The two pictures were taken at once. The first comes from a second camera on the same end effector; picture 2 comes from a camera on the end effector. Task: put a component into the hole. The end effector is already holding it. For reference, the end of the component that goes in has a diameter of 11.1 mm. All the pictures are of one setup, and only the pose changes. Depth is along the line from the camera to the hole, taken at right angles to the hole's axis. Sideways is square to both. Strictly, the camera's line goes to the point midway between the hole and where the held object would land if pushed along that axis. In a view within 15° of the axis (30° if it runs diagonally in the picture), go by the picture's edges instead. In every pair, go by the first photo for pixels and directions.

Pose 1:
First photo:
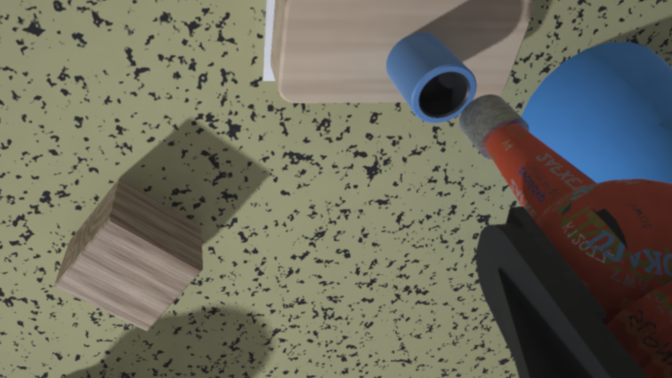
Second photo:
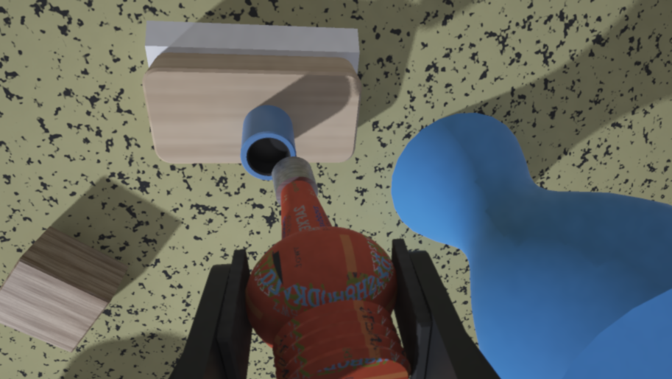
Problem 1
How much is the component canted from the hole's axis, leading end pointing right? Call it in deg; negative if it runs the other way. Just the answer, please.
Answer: -1
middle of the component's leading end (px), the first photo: (480, 113)

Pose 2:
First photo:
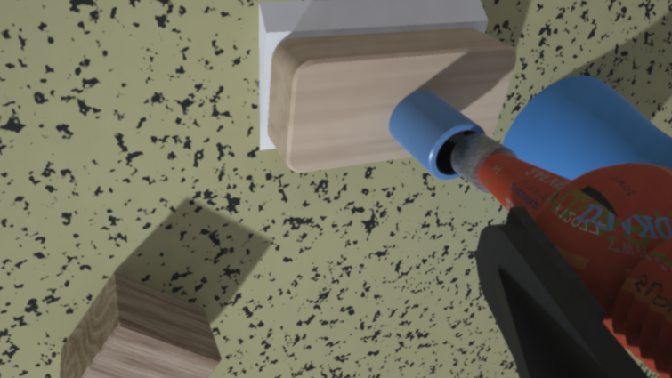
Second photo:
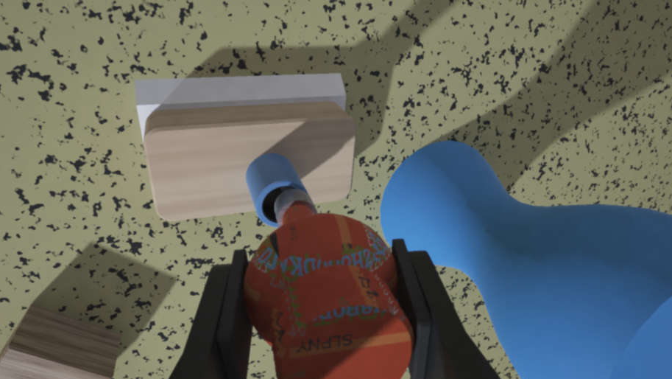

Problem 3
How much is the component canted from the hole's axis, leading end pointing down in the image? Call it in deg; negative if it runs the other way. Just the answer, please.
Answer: 3
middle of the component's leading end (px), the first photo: (471, 154)

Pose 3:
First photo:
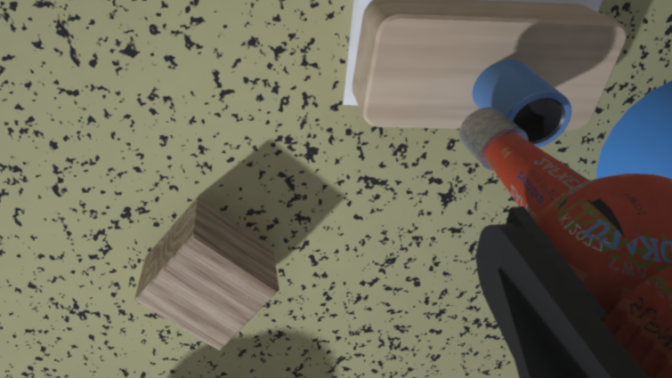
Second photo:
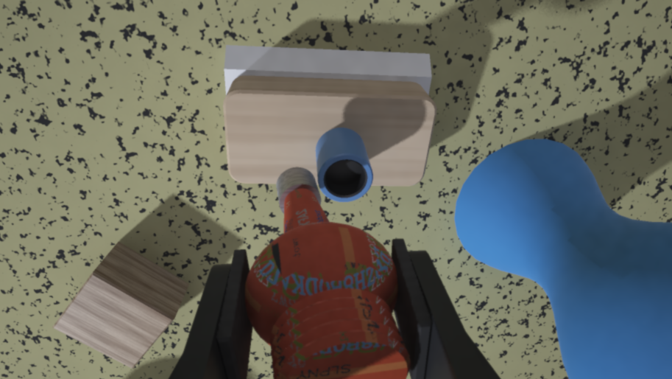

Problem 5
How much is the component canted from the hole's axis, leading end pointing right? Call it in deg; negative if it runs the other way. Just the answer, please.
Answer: -4
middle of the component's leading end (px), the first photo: (480, 127)

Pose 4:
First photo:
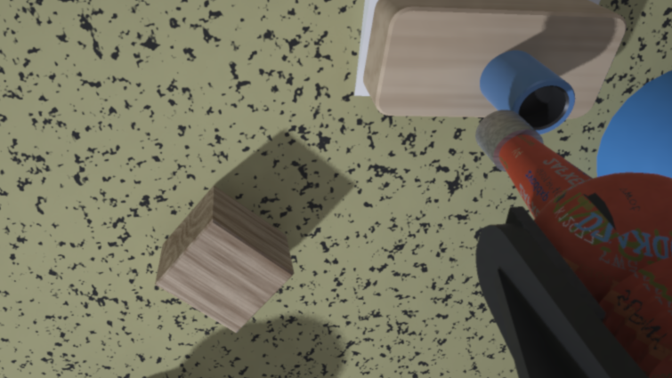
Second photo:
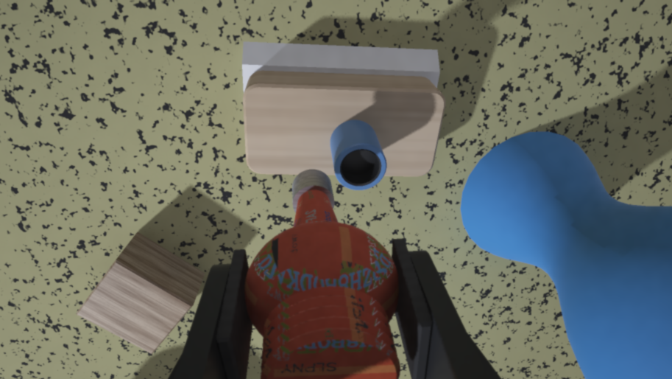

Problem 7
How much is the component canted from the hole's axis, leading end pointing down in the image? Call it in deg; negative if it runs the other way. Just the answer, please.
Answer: 1
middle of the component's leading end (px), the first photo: (497, 129)

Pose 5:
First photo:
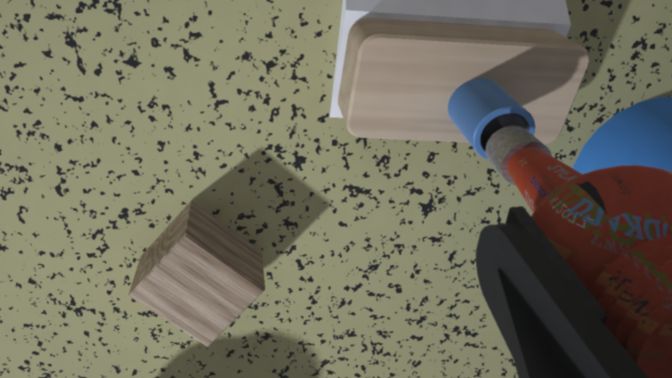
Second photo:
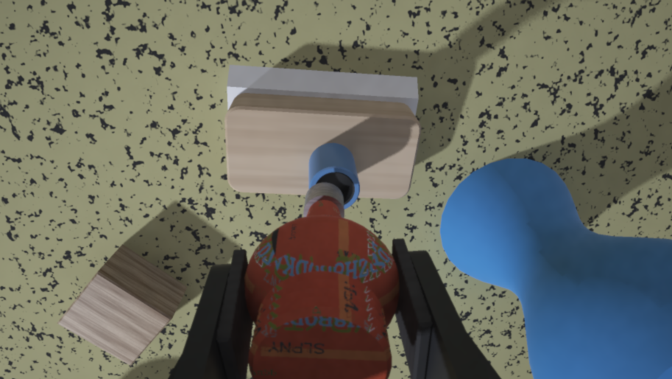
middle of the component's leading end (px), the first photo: (508, 146)
